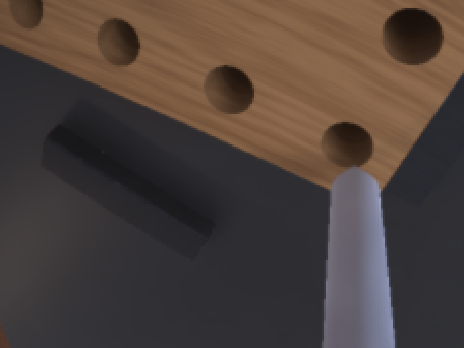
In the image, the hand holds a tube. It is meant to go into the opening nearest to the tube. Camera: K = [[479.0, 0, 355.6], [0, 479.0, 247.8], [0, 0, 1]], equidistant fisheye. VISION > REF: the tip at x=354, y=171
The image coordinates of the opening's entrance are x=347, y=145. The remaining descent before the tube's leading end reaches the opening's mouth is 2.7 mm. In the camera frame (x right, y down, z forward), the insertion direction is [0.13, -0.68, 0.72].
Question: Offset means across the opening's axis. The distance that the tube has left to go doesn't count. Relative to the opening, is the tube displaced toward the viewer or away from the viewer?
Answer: Away from the viewer
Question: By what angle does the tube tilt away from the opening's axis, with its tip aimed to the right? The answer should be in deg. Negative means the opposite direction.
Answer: -7
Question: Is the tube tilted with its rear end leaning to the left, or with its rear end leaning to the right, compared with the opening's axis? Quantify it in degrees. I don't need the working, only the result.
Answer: right, 7°
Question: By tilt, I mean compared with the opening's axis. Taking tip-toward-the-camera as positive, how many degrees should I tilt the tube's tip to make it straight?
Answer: 8 degrees
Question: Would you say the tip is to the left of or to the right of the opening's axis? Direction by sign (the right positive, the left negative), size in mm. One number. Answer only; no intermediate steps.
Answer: 4
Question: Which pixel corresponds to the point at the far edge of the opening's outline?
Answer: x=341, y=167
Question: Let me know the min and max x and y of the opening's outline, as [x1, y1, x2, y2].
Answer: [320, 122, 373, 168]
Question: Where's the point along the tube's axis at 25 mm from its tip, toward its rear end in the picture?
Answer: x=355, y=220
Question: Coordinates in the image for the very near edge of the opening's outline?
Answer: x=353, y=123
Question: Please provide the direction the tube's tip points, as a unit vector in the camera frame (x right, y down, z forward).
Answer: [-0.01, -0.60, 0.80]
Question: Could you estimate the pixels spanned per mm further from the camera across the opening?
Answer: 3.0
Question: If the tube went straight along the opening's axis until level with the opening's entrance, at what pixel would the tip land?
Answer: x=355, y=165
